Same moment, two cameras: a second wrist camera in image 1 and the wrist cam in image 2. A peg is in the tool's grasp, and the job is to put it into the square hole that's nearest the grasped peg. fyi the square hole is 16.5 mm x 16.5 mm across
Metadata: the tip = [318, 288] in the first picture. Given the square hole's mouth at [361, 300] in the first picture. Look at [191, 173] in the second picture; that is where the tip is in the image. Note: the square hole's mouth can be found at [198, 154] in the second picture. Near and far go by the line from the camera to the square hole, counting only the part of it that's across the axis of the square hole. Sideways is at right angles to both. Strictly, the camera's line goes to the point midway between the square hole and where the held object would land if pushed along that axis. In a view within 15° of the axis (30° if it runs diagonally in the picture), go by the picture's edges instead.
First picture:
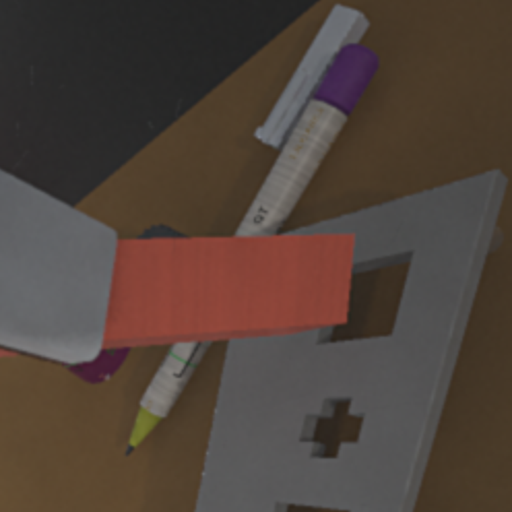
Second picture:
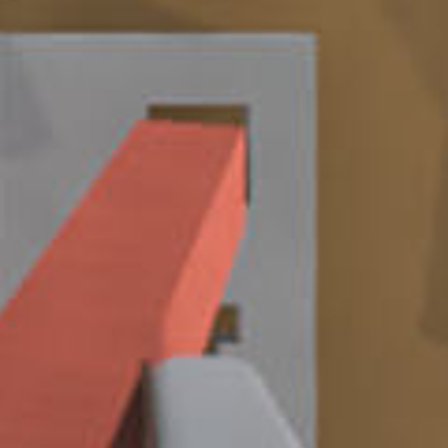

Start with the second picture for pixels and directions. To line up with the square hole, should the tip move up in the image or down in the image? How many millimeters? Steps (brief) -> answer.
Tip at [191, 173], square hole at [198, 154]
Gap along the axis ≈ 13.7 mm
Pushed straight in, it lands at [185, 158]
Its miss has a component of 3.9 px down in the image
Scale that way ≈ 6.15 px/mm
Offset = 3.9 / 6.15 = 0.6 mm
So: Up, 0.6 mm
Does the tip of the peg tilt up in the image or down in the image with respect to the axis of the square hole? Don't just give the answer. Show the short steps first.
Tip at [191, 173]
50 mm back along its center line: [94, 366]
If it were straight, that would be at [232, 261]
The difference has a component of 114.6 px down in the image
At about 9.98 px/mm, that's 114.6 / 9.98 = 11.5 mm
Its rear end leans asin(11.5 / 50) = 13° that way, so its tip points up in the image
So: Up
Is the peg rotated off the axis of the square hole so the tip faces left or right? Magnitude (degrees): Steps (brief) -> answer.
Tip at [191, 173]
50 mm back along its center line: [94, 366]
If it were straight, that would be at [232, 261]
The difference has a component of 136.4 px left
At about 9.98 px/mm, that's 136.4 / 9.98 = 13.7 mm
Its rear end leans asin(13.7 / 50) = 16° that way, so its tip points right
So: Right, 16 deg
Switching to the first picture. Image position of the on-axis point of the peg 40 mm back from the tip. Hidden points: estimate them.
[151, 297]
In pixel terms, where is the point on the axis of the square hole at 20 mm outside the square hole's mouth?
[314, 274]
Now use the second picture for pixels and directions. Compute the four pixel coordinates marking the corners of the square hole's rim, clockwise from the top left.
[148, 104], [249, 104], [249, 205], [148, 205]
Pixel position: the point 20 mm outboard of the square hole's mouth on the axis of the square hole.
[211, 176]
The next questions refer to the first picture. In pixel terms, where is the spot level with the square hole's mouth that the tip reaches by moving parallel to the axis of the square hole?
[350, 305]
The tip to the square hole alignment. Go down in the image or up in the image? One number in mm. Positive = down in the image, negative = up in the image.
-1.7
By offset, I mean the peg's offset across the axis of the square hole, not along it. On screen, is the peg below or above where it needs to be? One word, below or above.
below
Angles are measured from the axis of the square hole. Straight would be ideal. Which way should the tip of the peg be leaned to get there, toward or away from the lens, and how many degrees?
Away from the lens, 7°
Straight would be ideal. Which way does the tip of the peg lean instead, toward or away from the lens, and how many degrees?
Toward the lens, 7°
